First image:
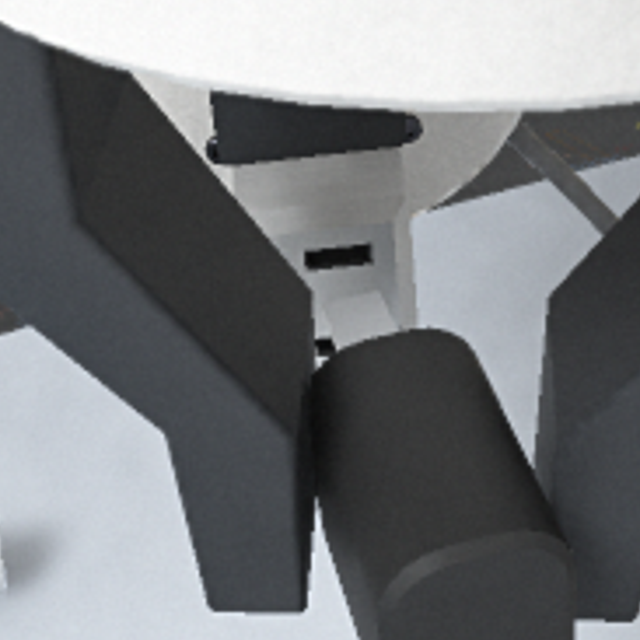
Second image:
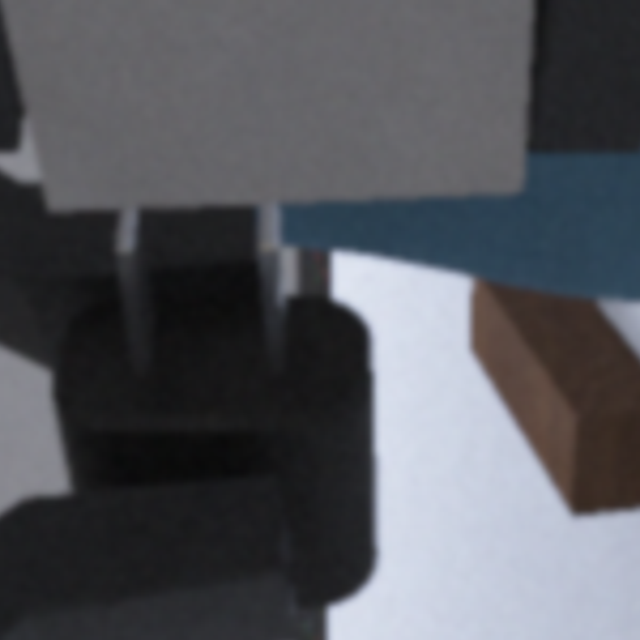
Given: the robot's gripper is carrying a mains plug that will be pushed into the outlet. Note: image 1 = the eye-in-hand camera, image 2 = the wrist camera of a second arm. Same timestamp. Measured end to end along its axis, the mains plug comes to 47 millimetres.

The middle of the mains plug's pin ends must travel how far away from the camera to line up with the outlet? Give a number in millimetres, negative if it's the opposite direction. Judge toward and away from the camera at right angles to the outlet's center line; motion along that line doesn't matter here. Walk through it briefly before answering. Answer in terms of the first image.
The first image: tip at (356, 346), outlet at (343, 301)
The second image: tip at (197, 223), outlet at (204, 143)
Let g be the gap along the axis, d the offset away from the first image's camera, and s the offset to the right in the first image
s ≈ 0.8 mm
In the first image it looks 5.0 mm out along the axis: 0.61 g + 0.79 d = 5.0
In the second image it looks -1.5 mm across the axis (right is positive): 0.99 d - 0.14 s = -1.5
Solving: g = 10.0 mm, d = -1.4 mm
Final answer: 1.4
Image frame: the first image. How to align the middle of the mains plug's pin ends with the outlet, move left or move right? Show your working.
Tip at (356, 346), outlet at (343, 301)
Gap along the axis ≈ 10.0 mm
Pushed straight in, it lands at (349, 291)
Its miss has a component of 6.8 px right
Scale that way ≈ 8.77 px/mm
Offset = 6.8 / 8.77 = 0.8 mm
Final answer: Left
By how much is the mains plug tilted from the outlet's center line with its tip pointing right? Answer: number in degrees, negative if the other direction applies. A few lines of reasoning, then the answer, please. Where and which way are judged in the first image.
Tip at (356, 346)
30 mm back along its center line: (432, 534)
If it were straight, that would be at (381, 545)
The difference has a component of 51.8 px right
At about 10.47 px/mm, that's 51.8 / 10.47 = 4.9 mm
Its back end leans asin(4.9 / 30) = 9° that way, so its tip points left
Final answer: -9
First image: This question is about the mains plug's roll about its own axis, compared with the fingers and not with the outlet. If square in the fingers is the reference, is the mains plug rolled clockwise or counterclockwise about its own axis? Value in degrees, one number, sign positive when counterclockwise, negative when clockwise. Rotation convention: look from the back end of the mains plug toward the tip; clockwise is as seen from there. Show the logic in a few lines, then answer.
Across its tip, its midline runs from (328, 352) to (383, 339)
Square in the fingers, that would run from (327, 350) to (384, 341)
So it's rolled about 5° counterclockwise
Final answer: 5
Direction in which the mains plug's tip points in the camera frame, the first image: [-0.26, -0.67, 0.70]
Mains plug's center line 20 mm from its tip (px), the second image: (213, 376)
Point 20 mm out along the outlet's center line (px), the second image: (222, 282)
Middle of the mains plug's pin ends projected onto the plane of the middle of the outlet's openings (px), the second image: (186, 151)
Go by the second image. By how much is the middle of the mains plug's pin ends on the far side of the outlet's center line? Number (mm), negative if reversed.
-0.6
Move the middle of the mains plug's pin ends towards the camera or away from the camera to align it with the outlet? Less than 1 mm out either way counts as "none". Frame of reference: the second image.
none
